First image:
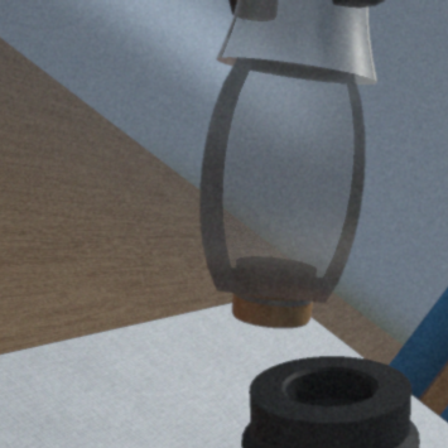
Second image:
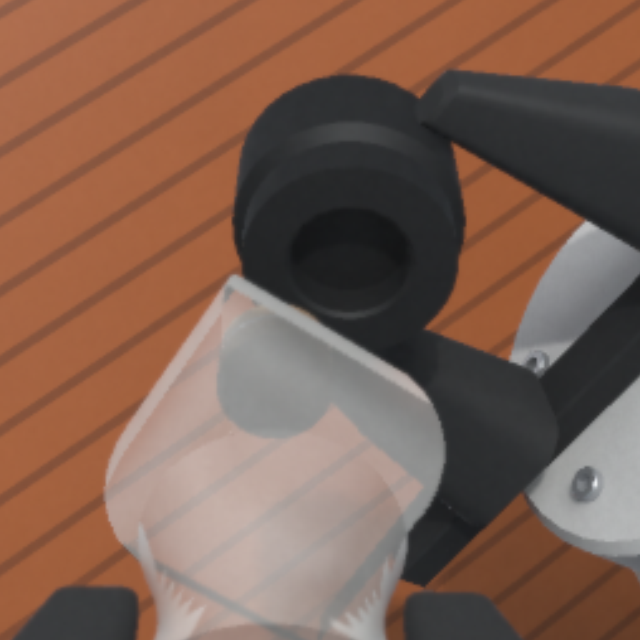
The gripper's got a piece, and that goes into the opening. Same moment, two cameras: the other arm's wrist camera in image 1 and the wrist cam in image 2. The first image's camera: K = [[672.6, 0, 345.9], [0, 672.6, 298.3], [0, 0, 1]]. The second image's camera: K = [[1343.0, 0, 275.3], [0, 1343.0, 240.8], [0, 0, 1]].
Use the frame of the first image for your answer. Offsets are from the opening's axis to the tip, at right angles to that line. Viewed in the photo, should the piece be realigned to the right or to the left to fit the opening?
Right

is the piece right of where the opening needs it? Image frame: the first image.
no

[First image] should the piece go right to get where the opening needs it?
yes

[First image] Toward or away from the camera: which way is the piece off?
Away from the camera

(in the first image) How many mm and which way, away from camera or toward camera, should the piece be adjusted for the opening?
4.1 mm toward the camera.

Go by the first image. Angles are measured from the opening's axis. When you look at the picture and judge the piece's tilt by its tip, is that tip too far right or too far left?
The tip is too far left.

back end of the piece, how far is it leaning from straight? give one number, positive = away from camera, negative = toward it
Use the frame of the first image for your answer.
+3°

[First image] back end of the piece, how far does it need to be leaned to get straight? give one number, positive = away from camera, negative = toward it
-3°
